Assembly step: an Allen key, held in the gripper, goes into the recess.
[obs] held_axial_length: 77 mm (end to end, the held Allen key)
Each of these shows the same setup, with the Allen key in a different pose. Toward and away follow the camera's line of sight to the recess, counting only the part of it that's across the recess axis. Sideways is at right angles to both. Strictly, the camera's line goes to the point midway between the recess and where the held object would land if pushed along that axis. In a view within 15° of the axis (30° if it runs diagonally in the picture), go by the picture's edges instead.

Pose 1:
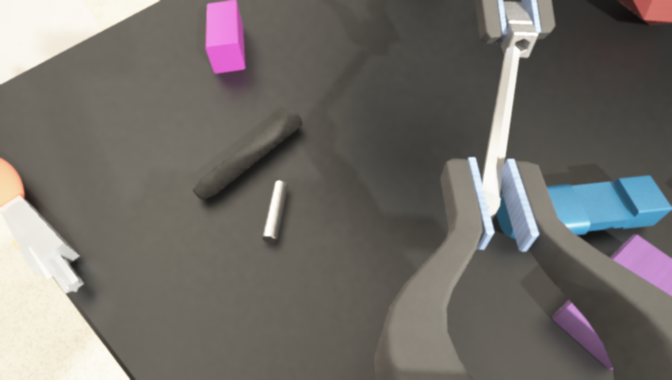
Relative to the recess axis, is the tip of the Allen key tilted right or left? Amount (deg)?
Right, 13°
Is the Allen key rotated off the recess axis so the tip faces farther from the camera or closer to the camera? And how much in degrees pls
Farther, 13°
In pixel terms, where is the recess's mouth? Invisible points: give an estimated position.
(521, 46)
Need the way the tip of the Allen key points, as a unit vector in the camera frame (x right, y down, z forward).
[0.35, -0.71, 0.62]

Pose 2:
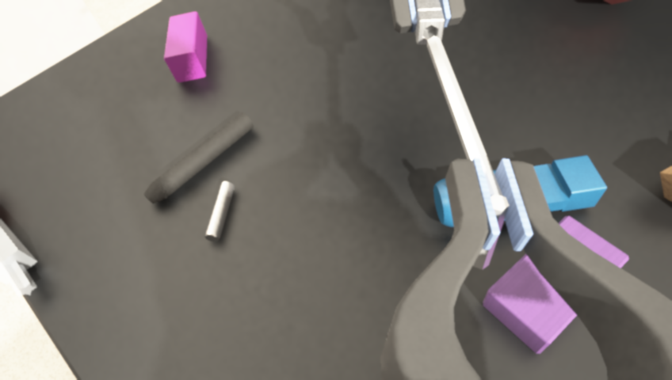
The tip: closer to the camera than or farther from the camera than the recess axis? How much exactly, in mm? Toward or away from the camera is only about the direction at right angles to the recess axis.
Farther, 1 mm
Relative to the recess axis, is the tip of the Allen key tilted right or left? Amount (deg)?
Left, 5°
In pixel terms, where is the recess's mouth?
(430, 32)
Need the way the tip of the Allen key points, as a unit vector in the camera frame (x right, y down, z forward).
[-0.05, -0.77, 0.64]

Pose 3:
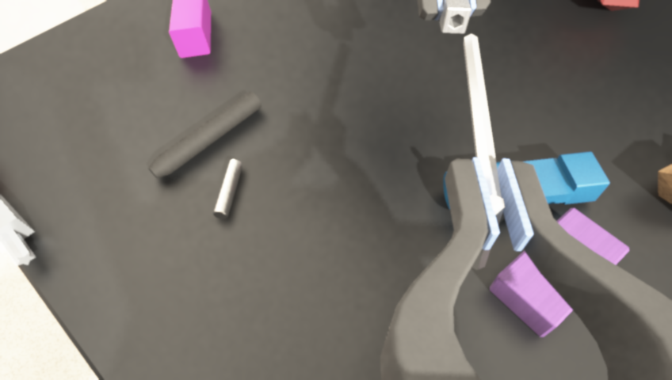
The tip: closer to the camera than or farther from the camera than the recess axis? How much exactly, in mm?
Farther, 3 mm
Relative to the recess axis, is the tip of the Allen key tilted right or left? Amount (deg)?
Right, 5°
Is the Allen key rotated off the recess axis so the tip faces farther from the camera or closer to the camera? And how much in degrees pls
Farther, 3°
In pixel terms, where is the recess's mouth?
(456, 21)
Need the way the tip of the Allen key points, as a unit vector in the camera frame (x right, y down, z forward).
[0.13, -0.77, 0.62]

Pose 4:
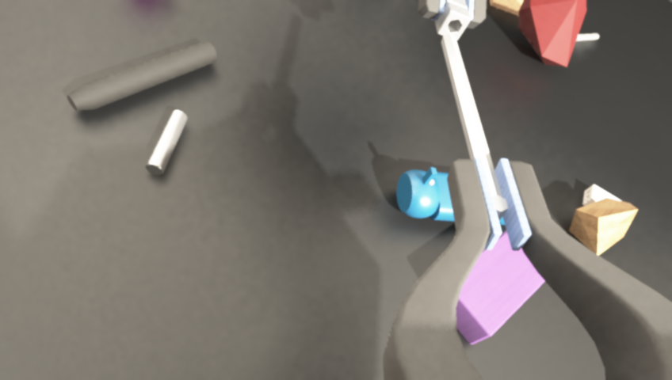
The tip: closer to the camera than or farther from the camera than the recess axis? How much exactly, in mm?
Closer, 2 mm
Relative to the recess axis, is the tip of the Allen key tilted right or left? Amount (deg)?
0°
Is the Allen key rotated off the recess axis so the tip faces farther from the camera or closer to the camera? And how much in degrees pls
0°
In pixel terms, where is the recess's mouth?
(454, 26)
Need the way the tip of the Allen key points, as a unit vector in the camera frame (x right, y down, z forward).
[0.02, -0.78, 0.62]

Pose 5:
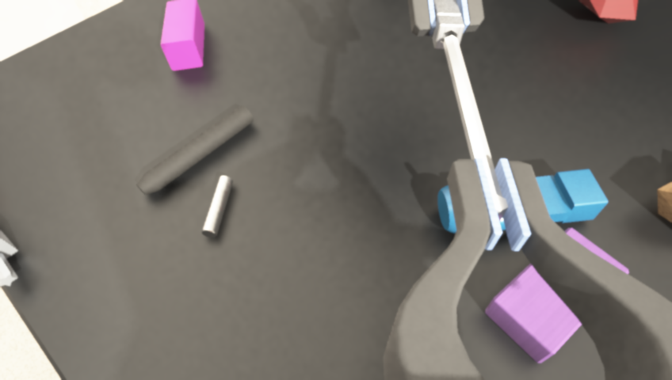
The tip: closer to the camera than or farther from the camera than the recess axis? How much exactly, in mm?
0 mm
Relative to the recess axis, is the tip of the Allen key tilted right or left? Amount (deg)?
0°
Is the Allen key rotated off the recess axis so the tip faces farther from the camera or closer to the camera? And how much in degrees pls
0°
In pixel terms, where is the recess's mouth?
(449, 37)
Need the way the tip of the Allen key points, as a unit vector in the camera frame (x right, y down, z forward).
[0.03, -0.77, 0.63]

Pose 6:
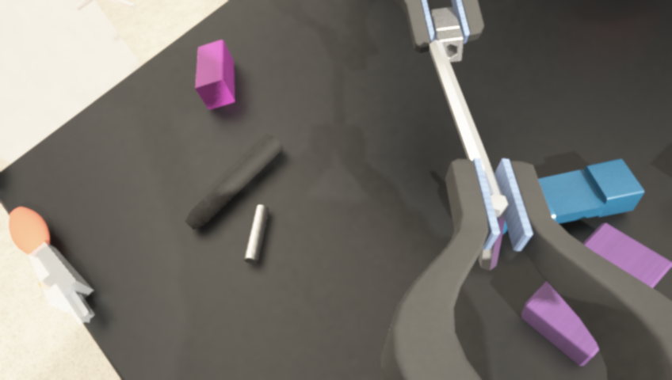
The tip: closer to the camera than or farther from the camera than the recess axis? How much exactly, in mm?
Closer, 5 mm
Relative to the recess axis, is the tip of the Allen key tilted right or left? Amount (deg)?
Left, 4°
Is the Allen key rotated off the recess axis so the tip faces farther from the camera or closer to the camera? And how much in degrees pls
0°
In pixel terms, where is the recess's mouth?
(450, 51)
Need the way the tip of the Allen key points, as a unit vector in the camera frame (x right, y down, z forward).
[-0.04, -0.75, 0.66]

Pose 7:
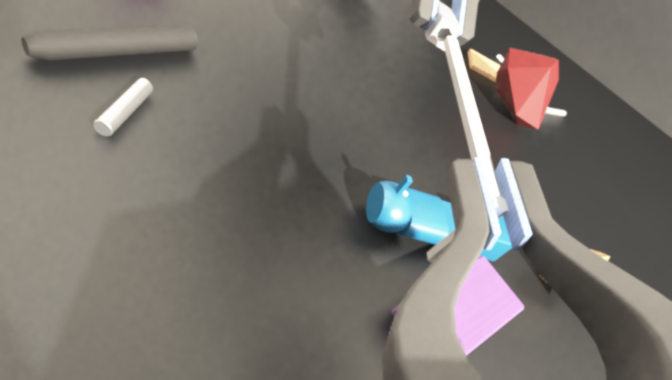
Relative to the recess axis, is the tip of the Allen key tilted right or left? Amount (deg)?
Right, 3°
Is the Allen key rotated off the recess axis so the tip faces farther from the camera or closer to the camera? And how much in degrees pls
Closer, 9°
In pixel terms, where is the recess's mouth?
(443, 35)
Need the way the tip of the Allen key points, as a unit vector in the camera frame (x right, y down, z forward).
[0.03, -0.77, 0.63]

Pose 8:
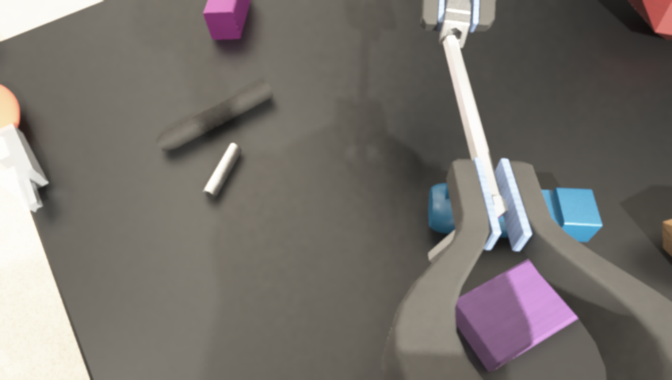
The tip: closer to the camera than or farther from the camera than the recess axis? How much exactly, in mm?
Farther, 1 mm
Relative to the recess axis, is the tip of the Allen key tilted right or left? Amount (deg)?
Left, 12°
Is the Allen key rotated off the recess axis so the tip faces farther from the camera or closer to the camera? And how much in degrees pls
Farther, 1°
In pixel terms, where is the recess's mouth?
(453, 35)
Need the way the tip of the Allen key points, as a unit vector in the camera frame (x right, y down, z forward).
[0.03, -0.77, 0.63]
